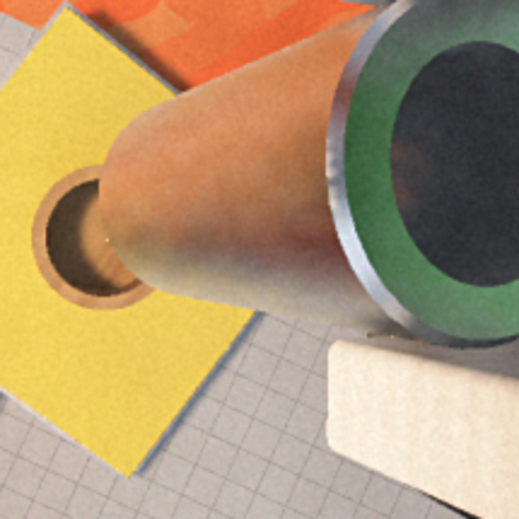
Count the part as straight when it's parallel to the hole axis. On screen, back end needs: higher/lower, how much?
Lower, 2°

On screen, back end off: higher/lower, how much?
Higher, 2°

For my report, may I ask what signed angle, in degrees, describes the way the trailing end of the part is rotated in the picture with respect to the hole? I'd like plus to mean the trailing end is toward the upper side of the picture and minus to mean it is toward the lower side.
+2°

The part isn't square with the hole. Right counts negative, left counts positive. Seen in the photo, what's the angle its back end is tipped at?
-15°

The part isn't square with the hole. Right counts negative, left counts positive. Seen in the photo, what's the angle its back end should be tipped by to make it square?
15°

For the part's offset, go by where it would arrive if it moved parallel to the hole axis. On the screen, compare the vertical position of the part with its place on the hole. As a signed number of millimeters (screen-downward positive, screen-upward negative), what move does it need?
+9.7 mm

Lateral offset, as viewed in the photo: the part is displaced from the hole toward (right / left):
Right
